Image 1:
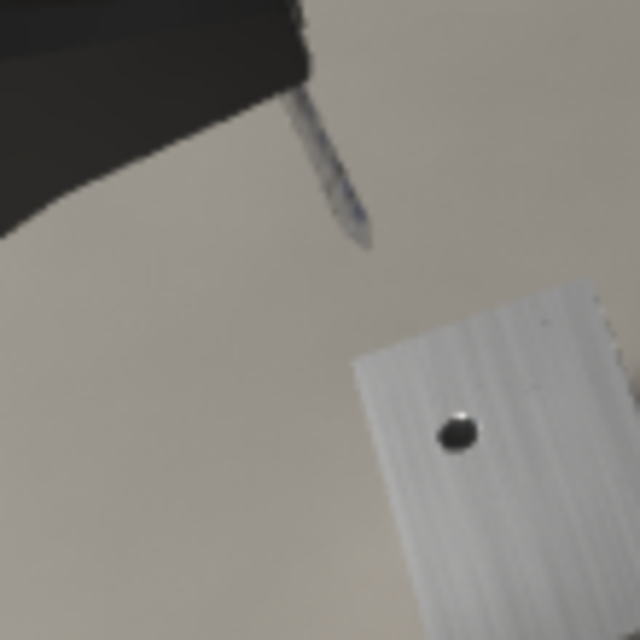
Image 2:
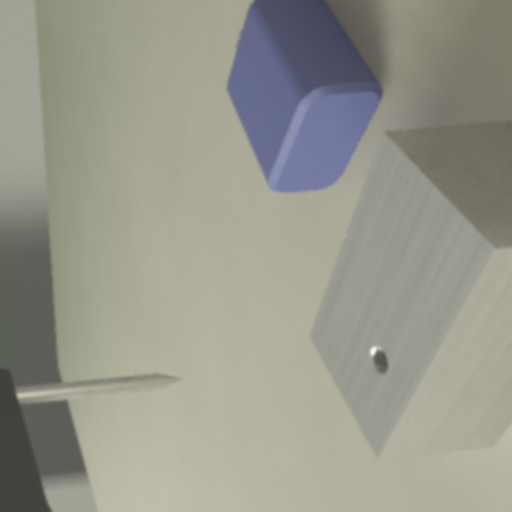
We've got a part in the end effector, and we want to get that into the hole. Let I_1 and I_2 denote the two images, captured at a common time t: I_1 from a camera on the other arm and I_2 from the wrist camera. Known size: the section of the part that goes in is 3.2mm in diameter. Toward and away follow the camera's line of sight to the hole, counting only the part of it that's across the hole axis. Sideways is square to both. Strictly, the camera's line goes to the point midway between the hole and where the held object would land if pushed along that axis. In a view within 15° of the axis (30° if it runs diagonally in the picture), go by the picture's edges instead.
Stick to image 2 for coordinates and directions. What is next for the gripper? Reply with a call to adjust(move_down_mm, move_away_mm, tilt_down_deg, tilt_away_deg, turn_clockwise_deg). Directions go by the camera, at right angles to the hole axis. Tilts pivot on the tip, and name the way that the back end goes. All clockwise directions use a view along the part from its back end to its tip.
adjust(0.4, 0.6, 0, 0, 0)
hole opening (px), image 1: x=458, y=434
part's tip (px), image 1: x=367, y=250
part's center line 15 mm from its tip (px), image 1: x=329, y=170
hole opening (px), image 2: x=379, y=361
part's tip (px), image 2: x=181, y=379
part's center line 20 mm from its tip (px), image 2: x=81, y=389
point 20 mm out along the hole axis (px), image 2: x=281, y=371
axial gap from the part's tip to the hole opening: 40 mm
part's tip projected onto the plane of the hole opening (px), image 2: x=380, y=359
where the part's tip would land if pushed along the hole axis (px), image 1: x=459, y=438
